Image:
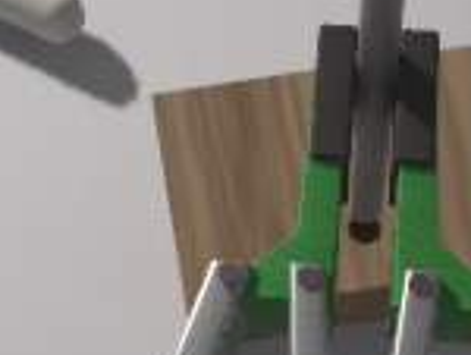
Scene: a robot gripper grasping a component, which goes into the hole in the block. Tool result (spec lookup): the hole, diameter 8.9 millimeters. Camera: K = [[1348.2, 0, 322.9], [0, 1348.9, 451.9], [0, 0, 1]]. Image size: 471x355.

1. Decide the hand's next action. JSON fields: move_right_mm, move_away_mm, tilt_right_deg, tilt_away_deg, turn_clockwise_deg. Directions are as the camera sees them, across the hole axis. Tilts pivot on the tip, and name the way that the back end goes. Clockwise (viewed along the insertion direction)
{"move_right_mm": 0.2, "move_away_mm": 0.0, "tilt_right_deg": 0, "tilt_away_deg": 0, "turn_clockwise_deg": 0}
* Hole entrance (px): (365, 228)
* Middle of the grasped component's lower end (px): (365, 208)
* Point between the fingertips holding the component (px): (377, 54)
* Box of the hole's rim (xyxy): [347, 212, 382, 244]
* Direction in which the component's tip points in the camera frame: [-0.01, 0.29, 0.96]
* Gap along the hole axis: 11 mm
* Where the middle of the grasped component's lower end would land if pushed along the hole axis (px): (364, 228)
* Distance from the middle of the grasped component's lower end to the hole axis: 0 mm
